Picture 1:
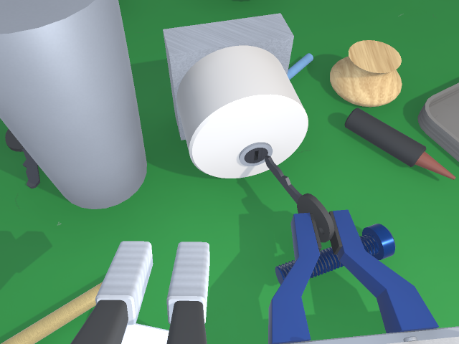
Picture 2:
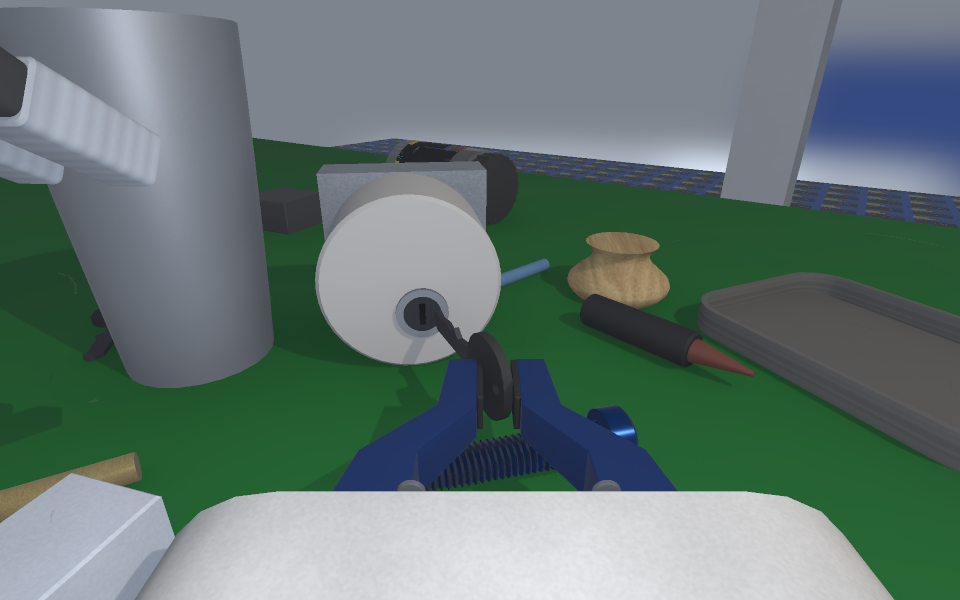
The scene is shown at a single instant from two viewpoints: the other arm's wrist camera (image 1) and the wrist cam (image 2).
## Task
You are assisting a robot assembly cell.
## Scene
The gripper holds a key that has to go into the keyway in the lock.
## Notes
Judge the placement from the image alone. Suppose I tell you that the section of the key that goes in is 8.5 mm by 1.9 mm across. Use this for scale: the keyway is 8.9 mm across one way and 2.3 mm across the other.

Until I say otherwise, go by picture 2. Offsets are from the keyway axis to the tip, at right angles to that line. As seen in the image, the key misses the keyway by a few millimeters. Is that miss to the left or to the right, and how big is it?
To the right, 5.1 mm
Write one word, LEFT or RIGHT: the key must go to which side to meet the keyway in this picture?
LEFT
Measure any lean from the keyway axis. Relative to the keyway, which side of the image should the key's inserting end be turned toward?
Right
